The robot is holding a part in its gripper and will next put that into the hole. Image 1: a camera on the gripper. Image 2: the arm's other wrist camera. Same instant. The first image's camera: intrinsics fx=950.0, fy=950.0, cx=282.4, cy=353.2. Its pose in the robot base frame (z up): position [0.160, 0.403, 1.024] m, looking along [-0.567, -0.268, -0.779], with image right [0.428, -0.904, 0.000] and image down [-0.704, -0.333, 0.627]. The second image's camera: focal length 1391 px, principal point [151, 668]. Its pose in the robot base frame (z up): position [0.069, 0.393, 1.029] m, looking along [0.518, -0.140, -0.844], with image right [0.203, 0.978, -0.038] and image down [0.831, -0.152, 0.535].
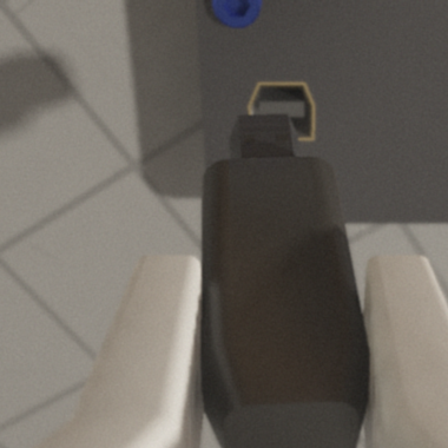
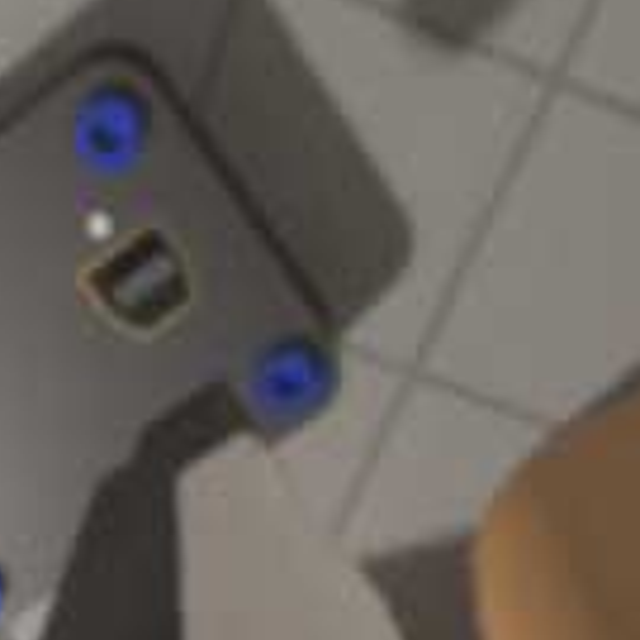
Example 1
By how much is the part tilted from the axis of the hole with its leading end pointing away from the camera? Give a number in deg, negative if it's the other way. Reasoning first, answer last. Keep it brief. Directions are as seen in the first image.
Leading end at [263, 141]
30 mm back along its center line: [278, 305]
If it were straight, that would be at [258, 290]
The difference has a component of 15.1 px away from the camera
At about 8.85 px/mm, that's 15.1 / 8.85 = 1.7 mm
Its tail end leans asin(1.7 / 30) = 3° that way, so its leading end points toward the camera
So: -3

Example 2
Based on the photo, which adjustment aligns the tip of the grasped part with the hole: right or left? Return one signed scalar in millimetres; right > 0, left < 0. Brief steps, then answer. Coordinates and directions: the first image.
Leading end at [263, 141], hole at [281, 111]
Gap along the axis ≈ 24.9 mm
Pushed straight in, it lands at [266, 58]
Its miss has a component of 16.0 px left
Scale that way ≈ 7.19 px/mm
Offset = 16.0 / 7.19 = 2.2 mm
So: 2.2

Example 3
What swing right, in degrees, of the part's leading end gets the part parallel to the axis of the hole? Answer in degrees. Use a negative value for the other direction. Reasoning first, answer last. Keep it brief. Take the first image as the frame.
Leading end at [263, 141]
30 mm back along its center line: [278, 305]
If it were straight, that would be at [258, 290]
The difference has a component of 20.5 px right
At about 10.86 px/mm, that's 20.5 / 10.86 = 1.9 mm
Its tail end leans asin(1.9 / 30) = 4° that way, so its leading end points left
So: 4

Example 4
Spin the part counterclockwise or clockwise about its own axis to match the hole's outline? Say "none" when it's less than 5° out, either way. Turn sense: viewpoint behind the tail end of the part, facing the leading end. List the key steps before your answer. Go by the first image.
Across its leading end, its midline runs from [229, 142] to [298, 140]
Matched to the hole, that would run from [229, 142] to [298, 140]
So it's rolled about 0°
So: none

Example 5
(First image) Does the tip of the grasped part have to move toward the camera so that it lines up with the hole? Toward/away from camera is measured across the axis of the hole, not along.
no
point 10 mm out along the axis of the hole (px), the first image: [281, 143]
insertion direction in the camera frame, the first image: [0.00, -0.63, 0.78]
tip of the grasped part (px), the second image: [207, 436]
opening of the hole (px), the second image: [143, 283]
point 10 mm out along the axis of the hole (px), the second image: [138, 317]
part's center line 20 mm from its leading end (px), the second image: [181, 547]
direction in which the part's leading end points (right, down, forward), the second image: [0.12, -0.52, 0.84]
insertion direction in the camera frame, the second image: [0.04, -0.53, 0.84]
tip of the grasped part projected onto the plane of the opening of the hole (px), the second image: [208, 334]

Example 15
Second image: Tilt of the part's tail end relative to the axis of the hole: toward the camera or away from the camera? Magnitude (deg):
0°
